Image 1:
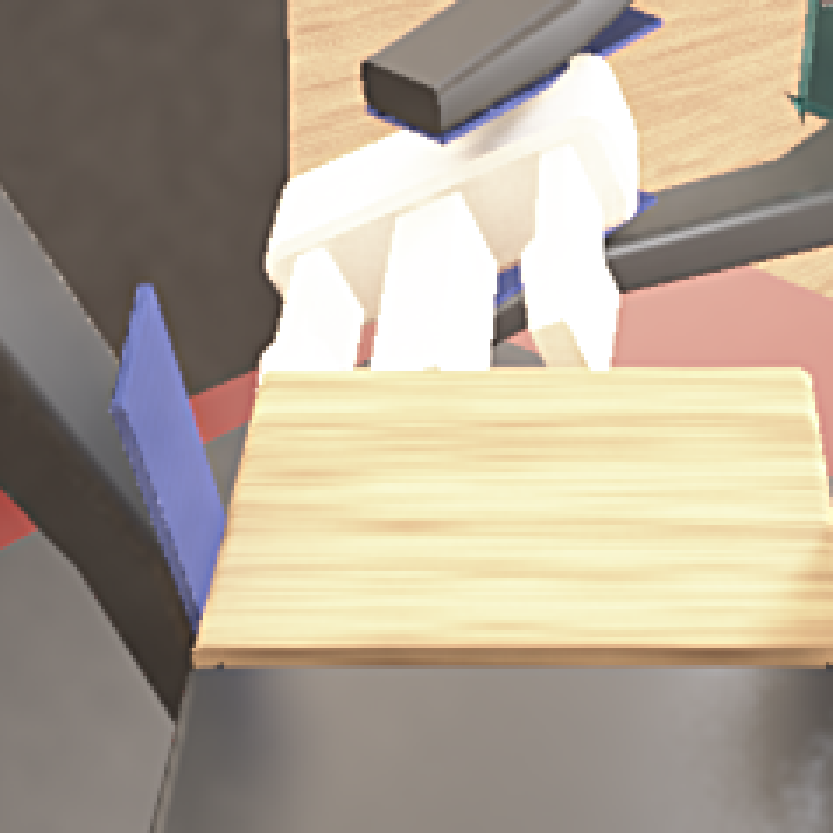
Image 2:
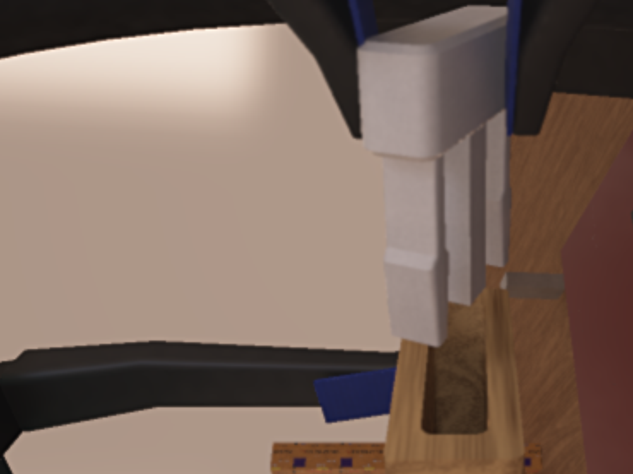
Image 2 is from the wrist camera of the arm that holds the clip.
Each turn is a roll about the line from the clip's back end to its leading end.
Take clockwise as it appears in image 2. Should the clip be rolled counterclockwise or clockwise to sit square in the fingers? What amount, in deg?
23° counterclockwise
